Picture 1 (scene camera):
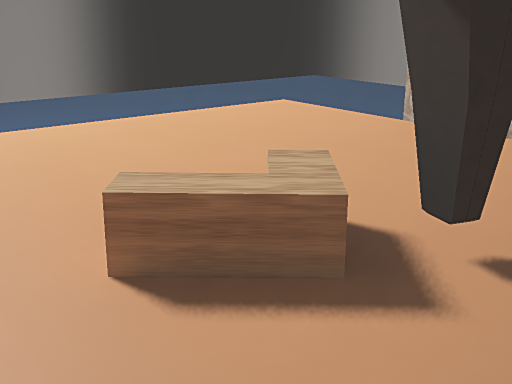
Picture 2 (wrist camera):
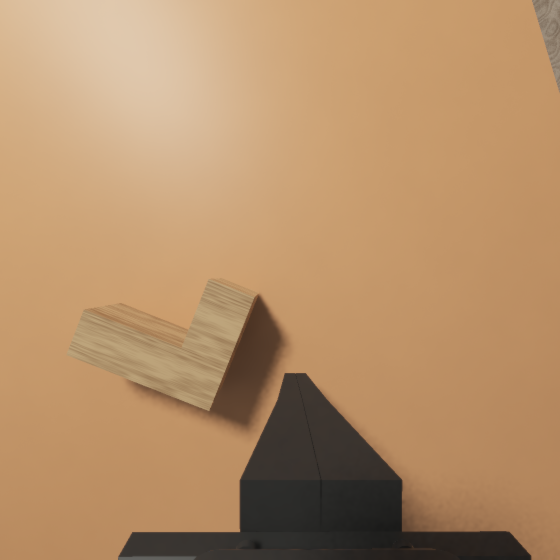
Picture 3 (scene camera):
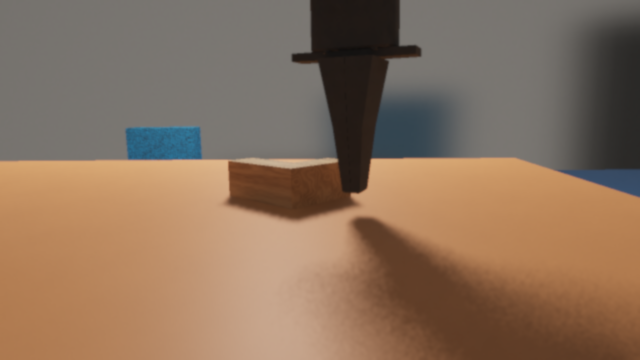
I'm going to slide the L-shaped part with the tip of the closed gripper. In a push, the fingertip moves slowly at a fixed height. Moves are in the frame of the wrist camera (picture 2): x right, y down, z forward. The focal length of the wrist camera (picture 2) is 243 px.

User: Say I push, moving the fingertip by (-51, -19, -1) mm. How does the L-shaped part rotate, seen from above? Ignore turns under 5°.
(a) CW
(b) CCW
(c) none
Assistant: c
